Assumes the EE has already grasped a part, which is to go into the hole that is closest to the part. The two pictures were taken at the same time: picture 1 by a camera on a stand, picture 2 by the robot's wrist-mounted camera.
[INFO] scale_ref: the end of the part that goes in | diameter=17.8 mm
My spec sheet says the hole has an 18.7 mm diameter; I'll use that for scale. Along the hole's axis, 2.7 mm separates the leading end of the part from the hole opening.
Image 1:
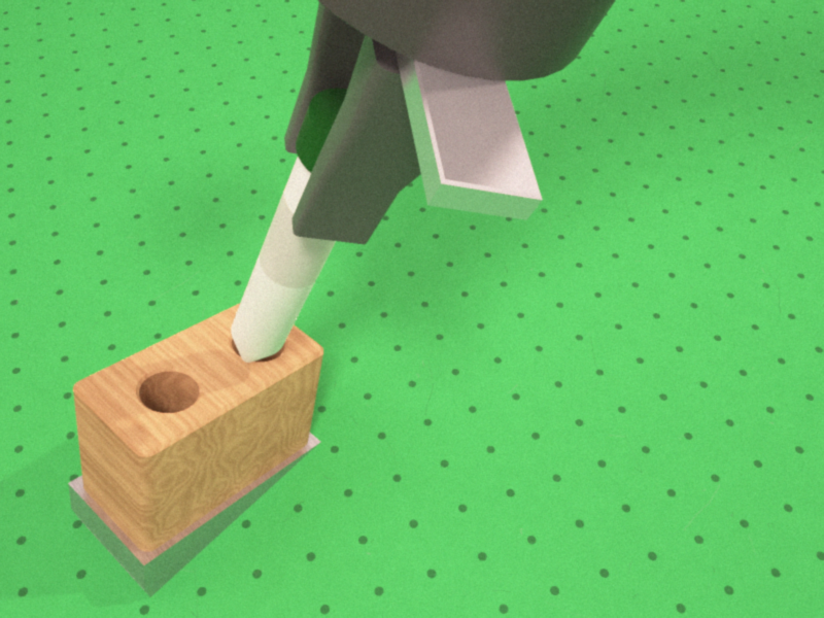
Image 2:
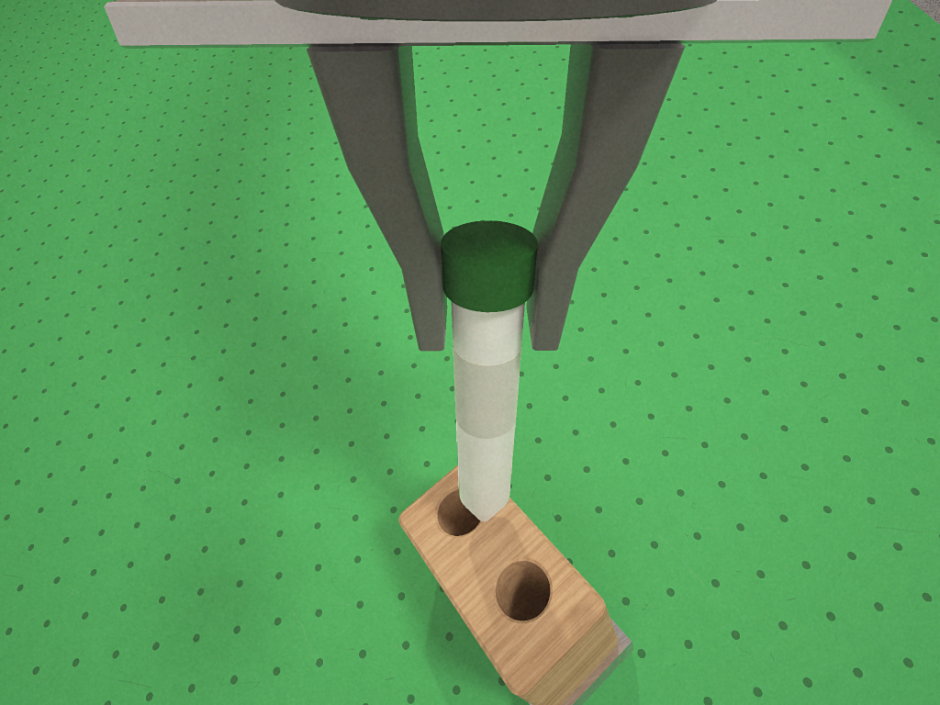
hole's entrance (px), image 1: [258, 341]
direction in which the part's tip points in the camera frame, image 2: [0.01, 0.76, 0.65]
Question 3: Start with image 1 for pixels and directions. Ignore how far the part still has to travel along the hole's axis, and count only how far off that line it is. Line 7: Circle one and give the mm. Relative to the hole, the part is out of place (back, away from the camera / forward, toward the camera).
Forward, toward the camera, 11.0 mm
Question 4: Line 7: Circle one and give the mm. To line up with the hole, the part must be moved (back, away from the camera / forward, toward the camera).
Back, away from the camera, 11.0 mm
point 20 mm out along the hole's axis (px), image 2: [441, 488]
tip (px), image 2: [483, 516]
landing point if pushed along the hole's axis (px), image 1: [247, 362]
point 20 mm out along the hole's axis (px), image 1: [263, 298]
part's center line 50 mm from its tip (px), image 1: [285, 273]
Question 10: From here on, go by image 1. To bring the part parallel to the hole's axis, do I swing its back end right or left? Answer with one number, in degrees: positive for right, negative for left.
-10
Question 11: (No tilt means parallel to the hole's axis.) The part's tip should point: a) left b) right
b
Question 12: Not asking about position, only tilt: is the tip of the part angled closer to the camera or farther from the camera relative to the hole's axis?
farther
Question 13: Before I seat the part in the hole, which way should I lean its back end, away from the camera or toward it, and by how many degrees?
Away from the camera, by 16 degrees.
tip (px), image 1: [247, 356]
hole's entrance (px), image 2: [459, 510]
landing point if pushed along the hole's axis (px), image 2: [485, 519]
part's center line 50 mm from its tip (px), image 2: [485, 427]
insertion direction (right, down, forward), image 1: [-0.20, 0.76, 0.62]
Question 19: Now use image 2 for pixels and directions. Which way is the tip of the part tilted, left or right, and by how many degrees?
Left, 17 degrees
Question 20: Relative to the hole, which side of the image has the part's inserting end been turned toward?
Left
